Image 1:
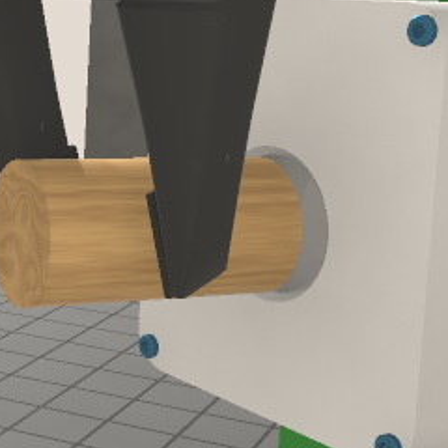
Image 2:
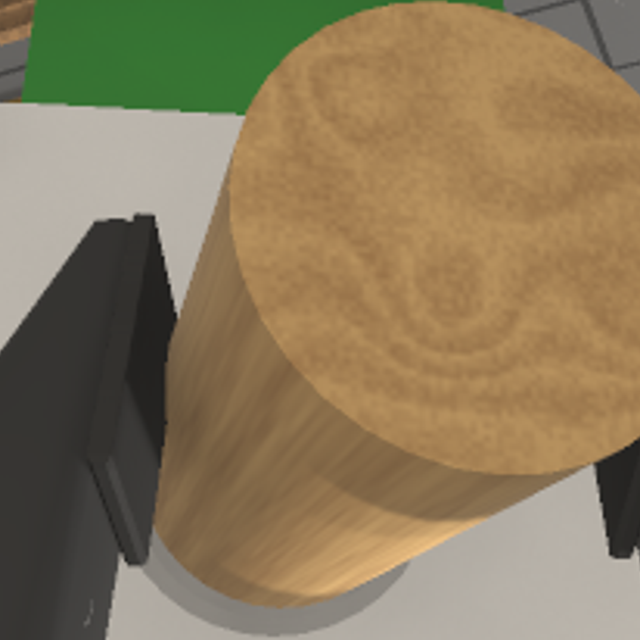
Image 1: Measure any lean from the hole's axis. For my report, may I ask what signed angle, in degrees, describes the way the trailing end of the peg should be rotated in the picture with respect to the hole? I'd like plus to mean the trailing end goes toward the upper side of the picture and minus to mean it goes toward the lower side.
-3°
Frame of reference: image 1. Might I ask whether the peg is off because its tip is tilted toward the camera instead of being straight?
Yes
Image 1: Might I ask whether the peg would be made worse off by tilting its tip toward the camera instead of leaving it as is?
Yes
